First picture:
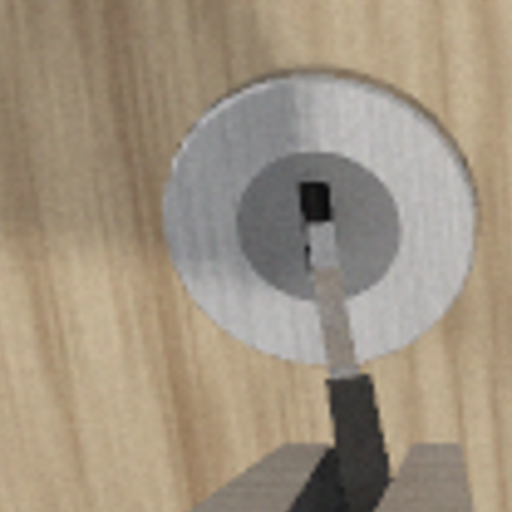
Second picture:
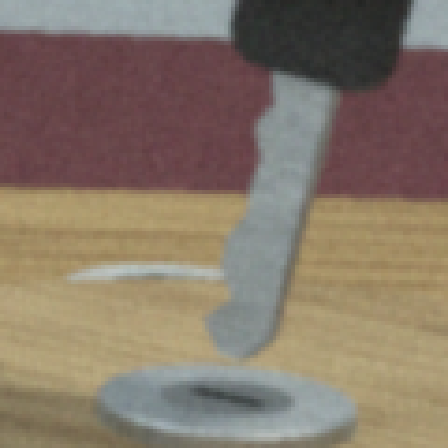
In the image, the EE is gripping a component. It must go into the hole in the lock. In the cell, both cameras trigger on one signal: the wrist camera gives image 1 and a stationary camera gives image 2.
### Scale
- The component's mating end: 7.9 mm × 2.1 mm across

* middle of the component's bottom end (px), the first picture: (322, 246)
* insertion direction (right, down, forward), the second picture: [-0.07, 0.95, 0.29]
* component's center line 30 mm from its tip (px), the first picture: (360, 467)
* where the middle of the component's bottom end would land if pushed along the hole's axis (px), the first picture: (327, 224)
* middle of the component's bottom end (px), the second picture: (232, 357)

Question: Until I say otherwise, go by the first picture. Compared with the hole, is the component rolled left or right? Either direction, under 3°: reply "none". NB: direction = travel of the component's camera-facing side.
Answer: none

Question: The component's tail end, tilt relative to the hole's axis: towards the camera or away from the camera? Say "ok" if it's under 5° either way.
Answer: ok

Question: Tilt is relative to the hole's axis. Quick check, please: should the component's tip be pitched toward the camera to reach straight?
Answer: No
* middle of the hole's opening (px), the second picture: (227, 397)
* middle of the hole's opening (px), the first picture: (318, 227)
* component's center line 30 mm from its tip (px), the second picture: (305, 70)

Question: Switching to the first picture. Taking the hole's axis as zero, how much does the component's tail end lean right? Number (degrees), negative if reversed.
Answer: 12

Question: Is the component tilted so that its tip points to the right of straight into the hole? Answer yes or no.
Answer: no
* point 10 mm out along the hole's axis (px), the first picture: (303, 283)
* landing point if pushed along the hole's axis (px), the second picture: (229, 395)
